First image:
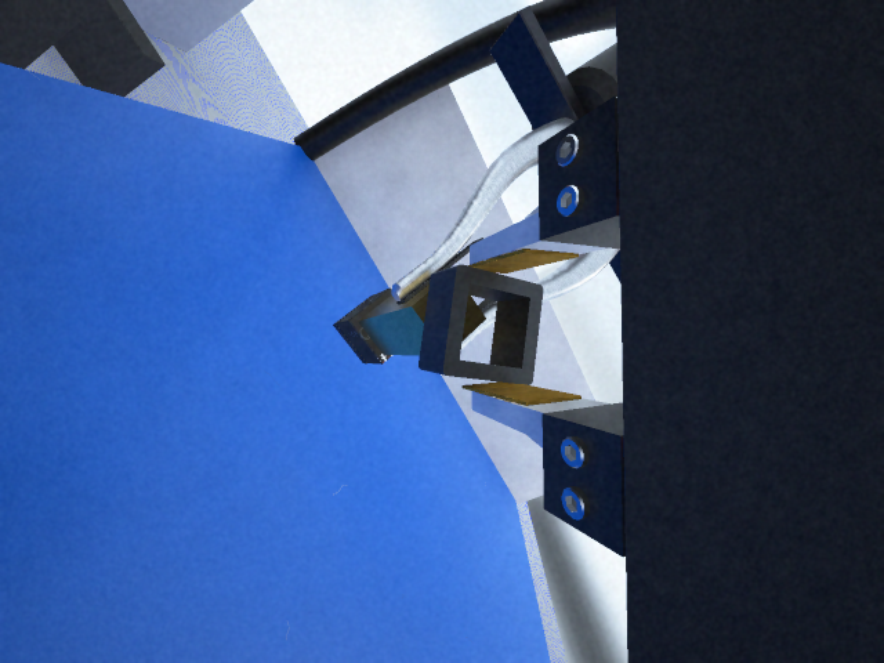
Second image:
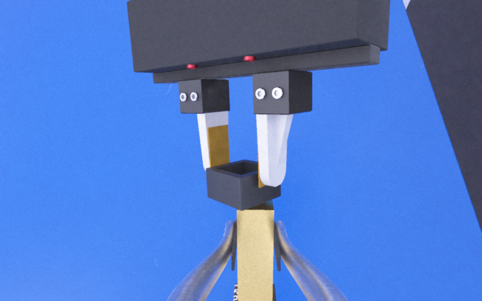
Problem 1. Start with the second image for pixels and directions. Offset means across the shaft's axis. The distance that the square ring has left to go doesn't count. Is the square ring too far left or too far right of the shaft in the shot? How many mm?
Left, 5.7 mm

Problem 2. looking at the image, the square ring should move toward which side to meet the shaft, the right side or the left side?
the right side

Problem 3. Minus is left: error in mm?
-5.7 mm

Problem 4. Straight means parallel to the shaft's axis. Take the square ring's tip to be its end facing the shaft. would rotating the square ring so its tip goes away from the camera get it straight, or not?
yes

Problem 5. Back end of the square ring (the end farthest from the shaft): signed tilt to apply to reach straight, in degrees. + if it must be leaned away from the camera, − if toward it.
-3°

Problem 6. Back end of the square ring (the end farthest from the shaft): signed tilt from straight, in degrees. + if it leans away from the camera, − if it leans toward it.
3°

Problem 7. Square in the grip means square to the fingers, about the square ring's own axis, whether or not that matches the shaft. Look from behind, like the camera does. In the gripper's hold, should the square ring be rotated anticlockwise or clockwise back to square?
It should be rotated anticlockwise by 10 degrees.

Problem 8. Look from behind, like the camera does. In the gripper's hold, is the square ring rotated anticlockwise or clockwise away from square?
It's rotated clockwise by 10 degrees.

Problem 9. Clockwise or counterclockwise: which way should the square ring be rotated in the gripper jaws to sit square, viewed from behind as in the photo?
Counterclockwise

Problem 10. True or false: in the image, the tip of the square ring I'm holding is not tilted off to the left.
True

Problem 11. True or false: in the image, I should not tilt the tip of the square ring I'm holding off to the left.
False
